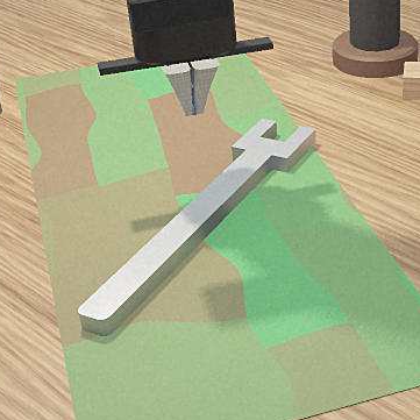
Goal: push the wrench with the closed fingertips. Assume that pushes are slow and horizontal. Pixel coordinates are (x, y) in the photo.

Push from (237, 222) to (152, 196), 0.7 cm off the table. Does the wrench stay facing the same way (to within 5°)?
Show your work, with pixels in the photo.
In the photo, it goes mostly left.
The center of mass is at (213, 204).
The push's line passes below the center of mass.
Pushing left, below the center of mass, turns it clockwise.
Answer: No.
